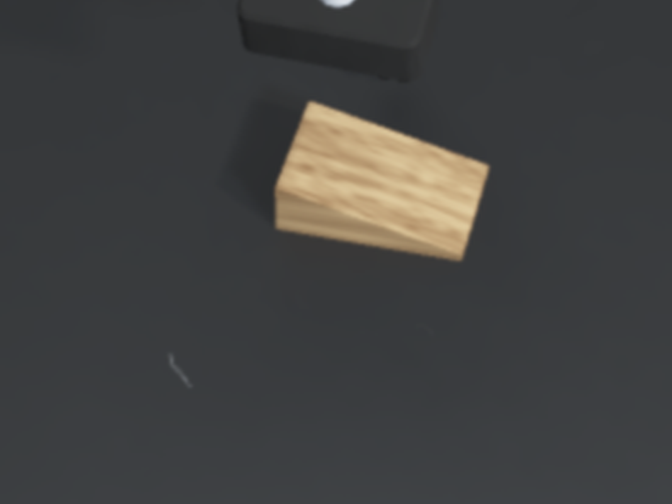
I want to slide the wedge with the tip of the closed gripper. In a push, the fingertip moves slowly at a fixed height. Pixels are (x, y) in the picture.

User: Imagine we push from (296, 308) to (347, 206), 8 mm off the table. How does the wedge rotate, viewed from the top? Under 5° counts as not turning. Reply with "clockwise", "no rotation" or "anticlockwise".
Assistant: no rotation

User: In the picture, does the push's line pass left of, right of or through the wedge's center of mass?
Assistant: Through it

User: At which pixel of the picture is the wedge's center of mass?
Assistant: (361, 182)
